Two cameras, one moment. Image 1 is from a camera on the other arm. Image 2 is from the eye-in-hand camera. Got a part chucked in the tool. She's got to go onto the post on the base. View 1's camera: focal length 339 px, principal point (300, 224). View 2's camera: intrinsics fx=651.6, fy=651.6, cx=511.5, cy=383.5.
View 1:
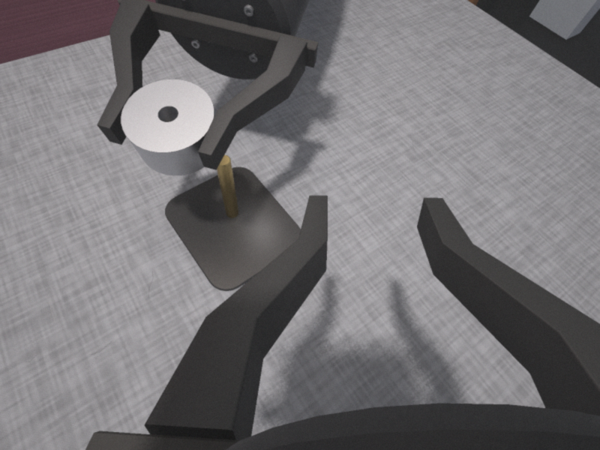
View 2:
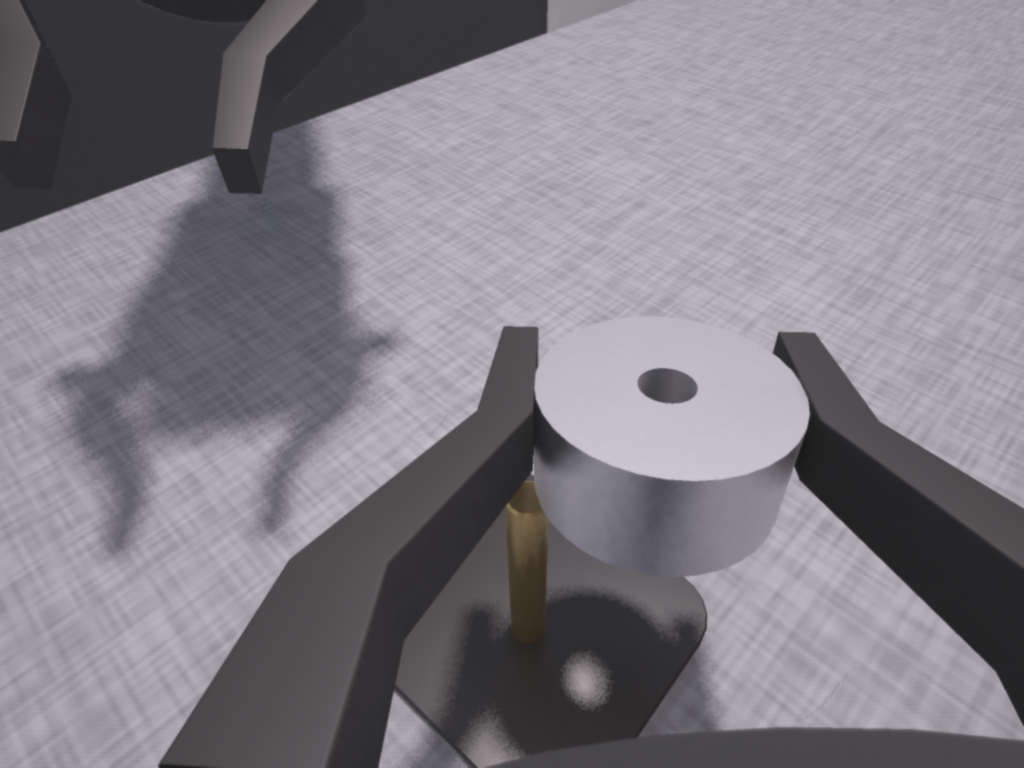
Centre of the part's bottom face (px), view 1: (180, 140)
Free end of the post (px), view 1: (222, 159)
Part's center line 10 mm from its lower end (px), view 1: (174, 127)
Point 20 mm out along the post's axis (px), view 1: (217, 130)
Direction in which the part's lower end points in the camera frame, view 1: [-0.05, 0.37, 0.93]
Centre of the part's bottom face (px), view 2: (652, 478)
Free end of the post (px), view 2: (526, 497)
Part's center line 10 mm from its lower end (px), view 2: (659, 433)
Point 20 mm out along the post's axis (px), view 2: (526, 421)
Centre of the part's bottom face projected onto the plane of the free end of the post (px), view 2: (647, 501)
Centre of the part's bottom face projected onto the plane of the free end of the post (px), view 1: (183, 149)

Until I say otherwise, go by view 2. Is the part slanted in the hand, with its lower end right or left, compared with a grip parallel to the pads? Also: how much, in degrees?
0 degrees

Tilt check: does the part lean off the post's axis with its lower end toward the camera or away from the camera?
Toward

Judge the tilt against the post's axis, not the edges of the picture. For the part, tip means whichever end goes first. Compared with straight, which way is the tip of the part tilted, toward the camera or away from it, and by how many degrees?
Toward the camera, 8°

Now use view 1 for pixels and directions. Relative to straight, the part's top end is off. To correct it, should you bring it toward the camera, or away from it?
away

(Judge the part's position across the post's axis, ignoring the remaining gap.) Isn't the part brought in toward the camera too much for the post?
No

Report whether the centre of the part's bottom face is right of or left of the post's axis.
Left
